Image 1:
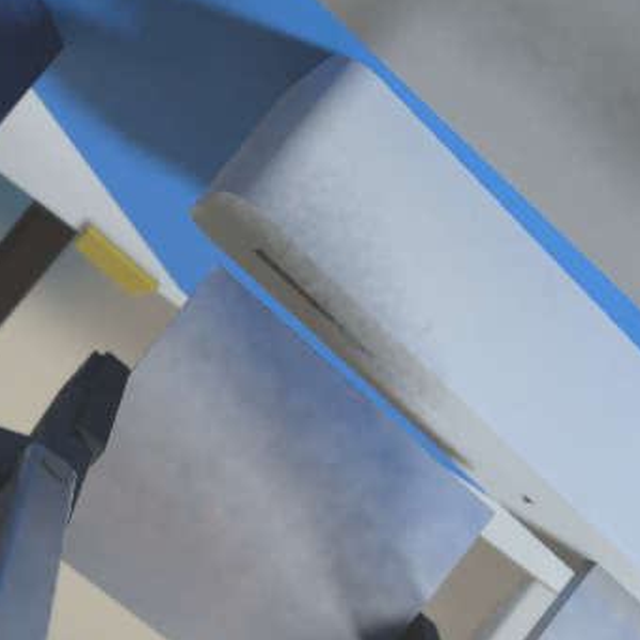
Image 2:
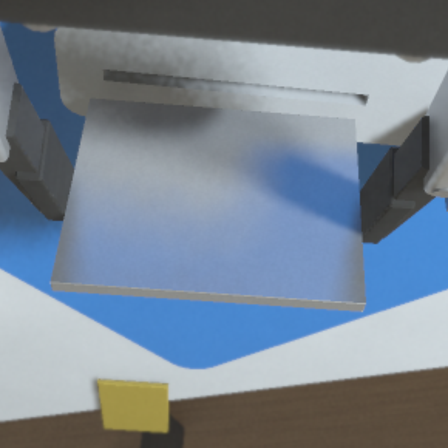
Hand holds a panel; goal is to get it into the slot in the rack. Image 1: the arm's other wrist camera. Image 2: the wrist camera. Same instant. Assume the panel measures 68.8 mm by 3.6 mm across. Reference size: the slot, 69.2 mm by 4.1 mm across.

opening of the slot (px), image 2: [236, 87]
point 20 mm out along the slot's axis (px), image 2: [233, 145]
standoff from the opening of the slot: 0.005 m
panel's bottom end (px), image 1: [361, 394]
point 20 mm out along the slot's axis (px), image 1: [330, 472]
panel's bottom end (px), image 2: [223, 112]
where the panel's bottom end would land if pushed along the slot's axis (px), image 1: [378, 372]
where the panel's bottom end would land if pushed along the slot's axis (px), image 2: [224, 98]
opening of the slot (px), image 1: [400, 383]
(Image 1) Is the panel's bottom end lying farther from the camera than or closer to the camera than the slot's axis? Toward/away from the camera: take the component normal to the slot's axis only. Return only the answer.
farther
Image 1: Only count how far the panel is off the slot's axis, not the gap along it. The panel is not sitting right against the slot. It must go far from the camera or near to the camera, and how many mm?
Near to the camera, by 3 mm.
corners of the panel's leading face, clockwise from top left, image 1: [214, 266], [219, 264], [496, 513], [486, 510]
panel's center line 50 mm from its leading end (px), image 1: [186, 615]
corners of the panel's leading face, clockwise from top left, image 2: [90, 97], [355, 118], [352, 127], [91, 107]
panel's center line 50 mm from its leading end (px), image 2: [210, 277]
